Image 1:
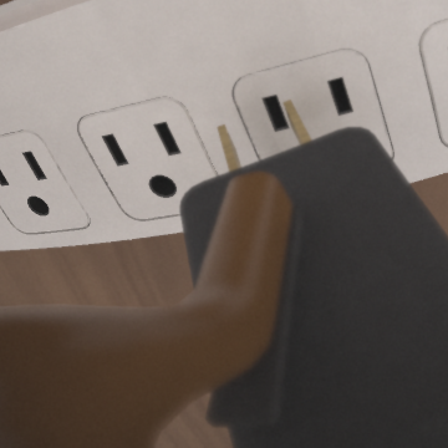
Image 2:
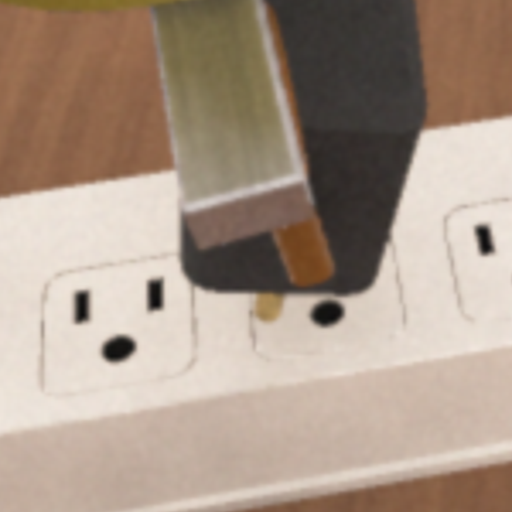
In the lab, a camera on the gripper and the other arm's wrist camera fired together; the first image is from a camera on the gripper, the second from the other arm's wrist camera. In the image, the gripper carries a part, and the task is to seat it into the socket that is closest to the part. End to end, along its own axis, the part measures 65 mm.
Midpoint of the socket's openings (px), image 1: (315,127)
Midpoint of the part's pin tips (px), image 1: (266,144)
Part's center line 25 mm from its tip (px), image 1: (306,240)
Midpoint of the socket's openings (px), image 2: (324,287)
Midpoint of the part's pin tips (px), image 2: (266,283)
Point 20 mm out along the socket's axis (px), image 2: (304,208)
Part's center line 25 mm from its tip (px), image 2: (281,198)
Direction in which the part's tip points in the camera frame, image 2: [-0.26, 0.50, 0.82]
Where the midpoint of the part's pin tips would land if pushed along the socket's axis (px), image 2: (269,294)
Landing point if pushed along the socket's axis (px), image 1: (267,136)
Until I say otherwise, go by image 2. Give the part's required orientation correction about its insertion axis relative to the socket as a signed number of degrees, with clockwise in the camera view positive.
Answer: -2.2°
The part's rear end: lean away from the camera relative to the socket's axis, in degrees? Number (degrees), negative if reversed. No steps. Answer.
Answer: -12.2
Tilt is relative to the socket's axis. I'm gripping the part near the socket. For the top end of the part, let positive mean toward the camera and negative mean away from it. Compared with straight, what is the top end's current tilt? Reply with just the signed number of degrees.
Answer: 12.2
